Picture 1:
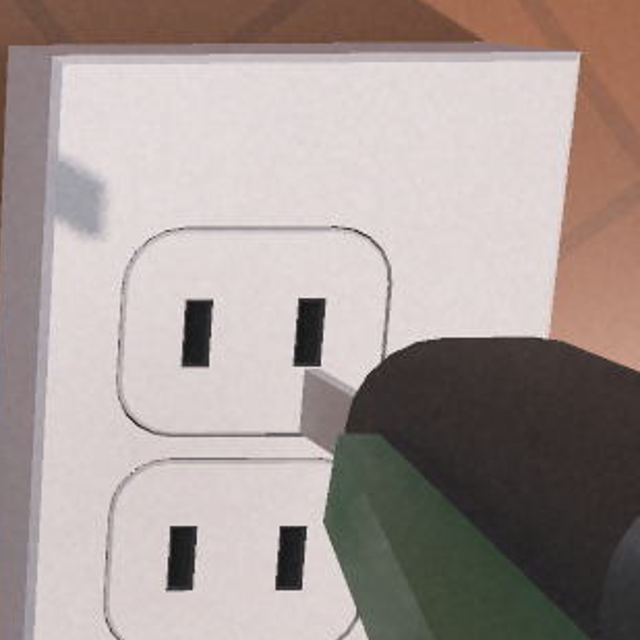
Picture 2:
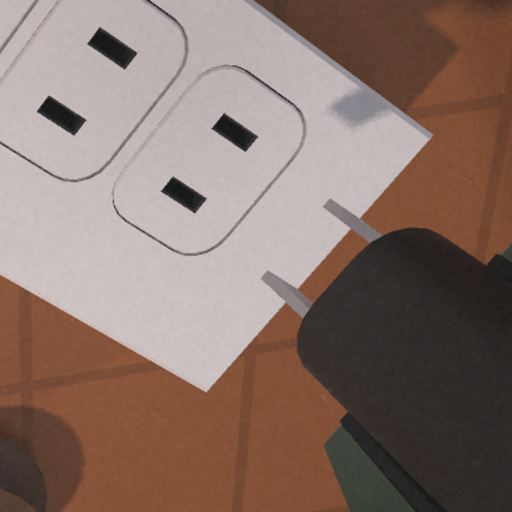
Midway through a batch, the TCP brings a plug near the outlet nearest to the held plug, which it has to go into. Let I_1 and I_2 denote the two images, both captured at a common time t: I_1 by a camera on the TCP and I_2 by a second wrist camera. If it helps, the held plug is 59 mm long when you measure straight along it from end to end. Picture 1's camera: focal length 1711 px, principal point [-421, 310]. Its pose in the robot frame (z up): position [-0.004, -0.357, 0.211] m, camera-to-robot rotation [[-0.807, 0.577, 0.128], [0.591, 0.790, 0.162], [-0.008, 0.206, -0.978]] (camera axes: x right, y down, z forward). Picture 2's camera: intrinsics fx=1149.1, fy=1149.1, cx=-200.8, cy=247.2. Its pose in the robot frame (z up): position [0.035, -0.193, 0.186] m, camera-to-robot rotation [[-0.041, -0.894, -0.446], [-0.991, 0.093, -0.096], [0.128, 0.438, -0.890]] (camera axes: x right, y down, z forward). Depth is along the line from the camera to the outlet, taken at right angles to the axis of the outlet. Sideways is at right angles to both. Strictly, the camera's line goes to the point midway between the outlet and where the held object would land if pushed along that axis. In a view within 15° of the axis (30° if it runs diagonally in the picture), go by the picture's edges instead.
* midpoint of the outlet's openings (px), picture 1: [253, 333]
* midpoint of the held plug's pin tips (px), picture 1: [374, 399]
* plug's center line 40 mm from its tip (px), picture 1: [619, 538]
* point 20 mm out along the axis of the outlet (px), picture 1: [327, 376]
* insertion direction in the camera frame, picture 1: [0.01, -0.21, 0.98]
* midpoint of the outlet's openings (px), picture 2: [209, 164]
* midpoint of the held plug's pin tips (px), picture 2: [308, 247]
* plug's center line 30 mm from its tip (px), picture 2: [443, 360]
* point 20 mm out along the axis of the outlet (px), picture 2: [269, 214]
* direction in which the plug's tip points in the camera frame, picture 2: [-0.13, -0.44, 0.89]
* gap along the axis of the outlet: 30.7 mm
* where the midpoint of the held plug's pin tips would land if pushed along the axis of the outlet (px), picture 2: [210, 165]
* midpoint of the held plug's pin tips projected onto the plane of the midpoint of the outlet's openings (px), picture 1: [253, 329]
